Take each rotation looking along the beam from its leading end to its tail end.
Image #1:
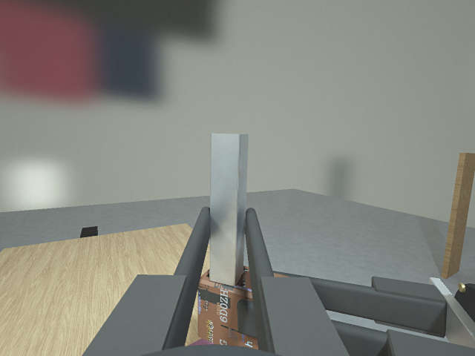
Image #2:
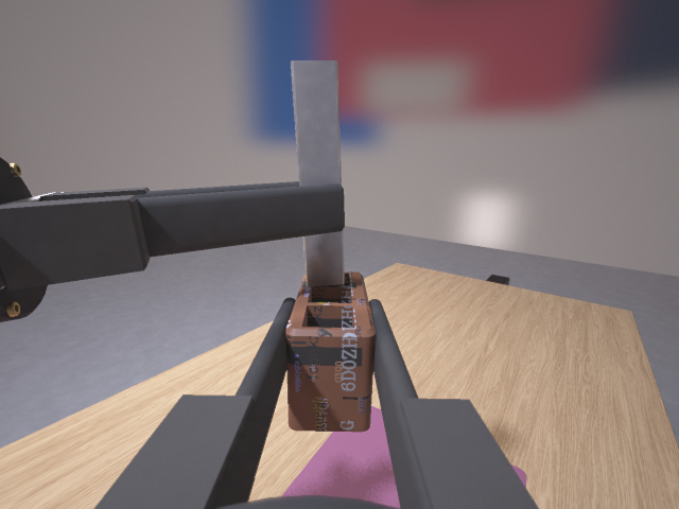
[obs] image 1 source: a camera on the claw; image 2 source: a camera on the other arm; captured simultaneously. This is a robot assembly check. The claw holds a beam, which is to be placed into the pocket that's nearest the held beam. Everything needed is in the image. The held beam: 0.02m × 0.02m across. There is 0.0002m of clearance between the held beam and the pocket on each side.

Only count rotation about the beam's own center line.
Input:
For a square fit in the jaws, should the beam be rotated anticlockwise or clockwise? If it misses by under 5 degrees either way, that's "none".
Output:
clockwise

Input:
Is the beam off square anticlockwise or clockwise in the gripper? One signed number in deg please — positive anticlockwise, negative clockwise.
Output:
+18.8
